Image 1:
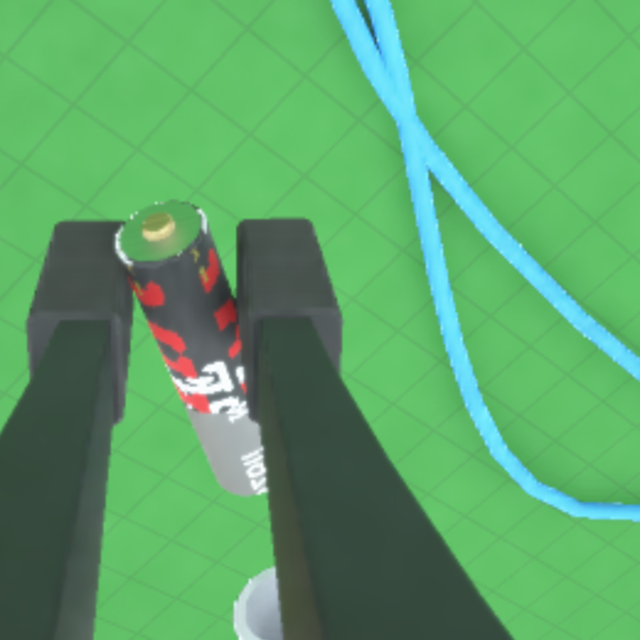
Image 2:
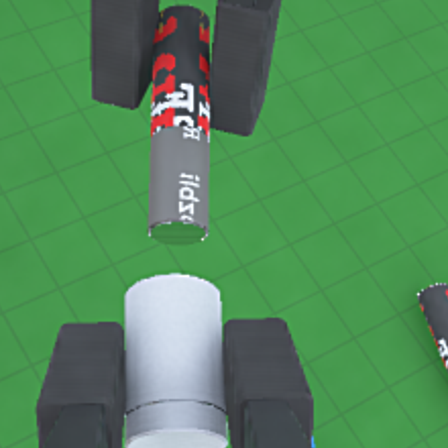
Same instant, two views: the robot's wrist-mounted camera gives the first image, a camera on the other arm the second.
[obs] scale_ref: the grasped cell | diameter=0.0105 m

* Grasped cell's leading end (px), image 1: [252, 463]
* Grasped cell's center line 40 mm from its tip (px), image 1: [169, 256]
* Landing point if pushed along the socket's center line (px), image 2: [180, 325]
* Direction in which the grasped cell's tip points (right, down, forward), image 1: [0.26, 0.72, 0.64]
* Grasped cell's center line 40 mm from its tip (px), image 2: [181, 39]
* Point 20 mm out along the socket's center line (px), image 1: [241, 514]
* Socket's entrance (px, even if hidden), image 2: [172, 295]
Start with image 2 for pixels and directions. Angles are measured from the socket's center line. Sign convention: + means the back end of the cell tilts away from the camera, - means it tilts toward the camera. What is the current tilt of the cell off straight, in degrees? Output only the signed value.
-6
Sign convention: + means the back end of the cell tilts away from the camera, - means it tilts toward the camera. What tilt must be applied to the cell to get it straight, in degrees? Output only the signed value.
+6
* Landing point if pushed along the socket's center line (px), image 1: [285, 542]
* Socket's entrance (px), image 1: [282, 606]
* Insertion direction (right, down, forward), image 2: [0.03, 0.89, -0.45]
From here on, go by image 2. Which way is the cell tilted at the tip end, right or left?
Left
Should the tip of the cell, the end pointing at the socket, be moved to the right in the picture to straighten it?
Yes
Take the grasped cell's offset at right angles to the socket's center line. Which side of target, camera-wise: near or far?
Far.
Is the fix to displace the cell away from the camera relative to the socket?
No
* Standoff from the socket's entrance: 17.2 mm
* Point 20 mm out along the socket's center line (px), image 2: [170, 185]
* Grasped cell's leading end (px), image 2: [178, 234]
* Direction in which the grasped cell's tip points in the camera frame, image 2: [-0.01, 0.94, -0.35]
